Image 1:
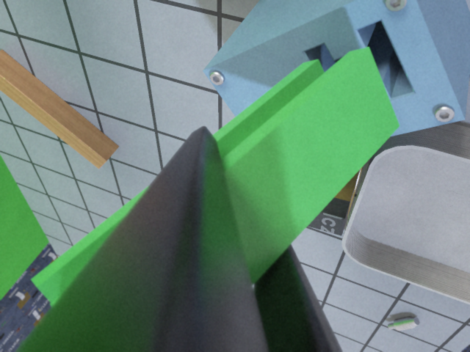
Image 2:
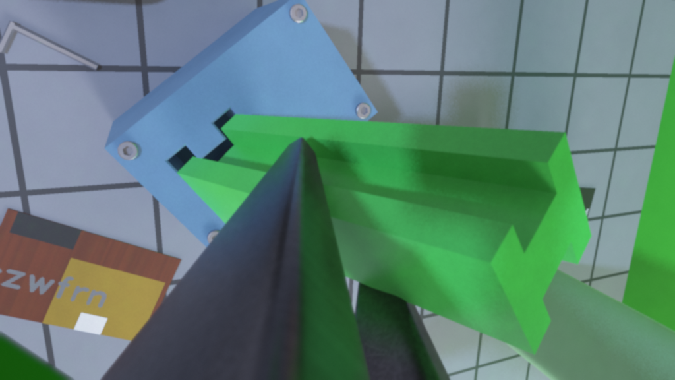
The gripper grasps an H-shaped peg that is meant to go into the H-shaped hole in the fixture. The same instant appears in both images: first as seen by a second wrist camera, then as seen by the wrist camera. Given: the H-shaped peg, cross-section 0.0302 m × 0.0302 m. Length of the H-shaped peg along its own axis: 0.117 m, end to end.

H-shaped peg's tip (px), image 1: (349, 93)
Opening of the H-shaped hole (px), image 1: (357, 72)
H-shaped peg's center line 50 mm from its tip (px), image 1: (260, 174)
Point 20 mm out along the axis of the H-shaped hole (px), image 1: (345, 102)
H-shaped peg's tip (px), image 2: (232, 172)
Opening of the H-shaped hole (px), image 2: (226, 164)
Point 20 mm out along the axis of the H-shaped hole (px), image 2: (235, 175)
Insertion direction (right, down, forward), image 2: [-0.39, -0.26, 0.88]
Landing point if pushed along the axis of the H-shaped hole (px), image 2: (226, 164)
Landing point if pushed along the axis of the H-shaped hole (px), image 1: (357, 72)
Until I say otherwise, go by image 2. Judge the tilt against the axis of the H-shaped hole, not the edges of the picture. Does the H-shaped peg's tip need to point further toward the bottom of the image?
No
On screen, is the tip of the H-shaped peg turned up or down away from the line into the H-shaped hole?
down
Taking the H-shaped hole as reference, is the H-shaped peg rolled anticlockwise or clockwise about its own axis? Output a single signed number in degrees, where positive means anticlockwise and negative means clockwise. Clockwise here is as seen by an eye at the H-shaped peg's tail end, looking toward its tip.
0
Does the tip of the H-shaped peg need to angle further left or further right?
Further right
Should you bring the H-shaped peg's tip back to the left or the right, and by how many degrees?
The right, 19°
